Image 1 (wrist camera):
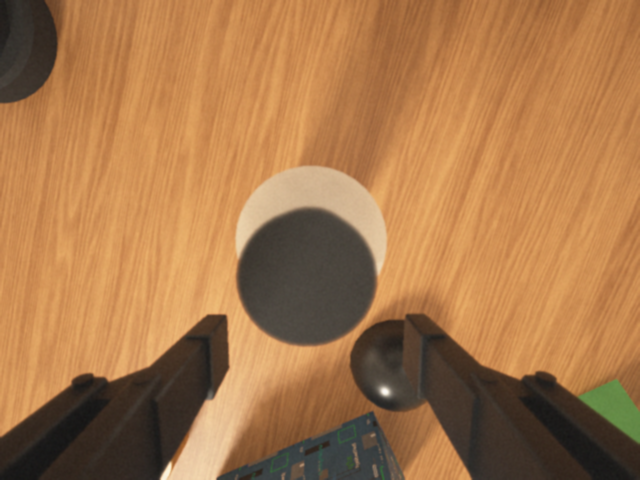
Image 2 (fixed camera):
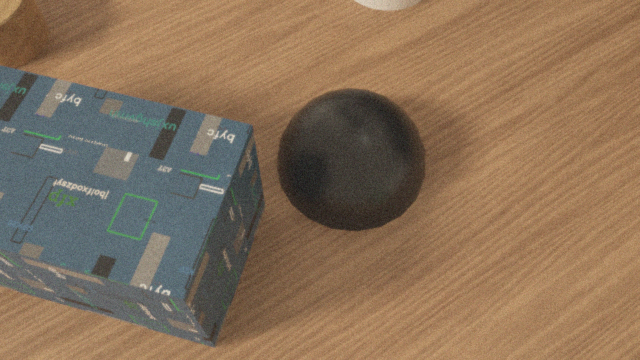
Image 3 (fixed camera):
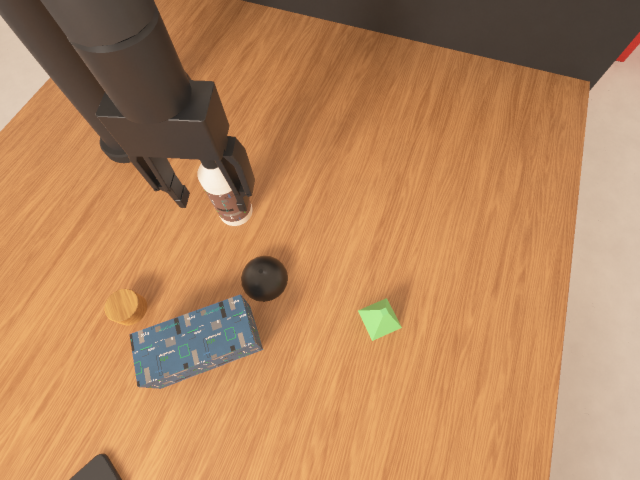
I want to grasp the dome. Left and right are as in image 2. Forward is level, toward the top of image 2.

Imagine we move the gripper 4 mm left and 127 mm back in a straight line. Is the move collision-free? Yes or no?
Yes
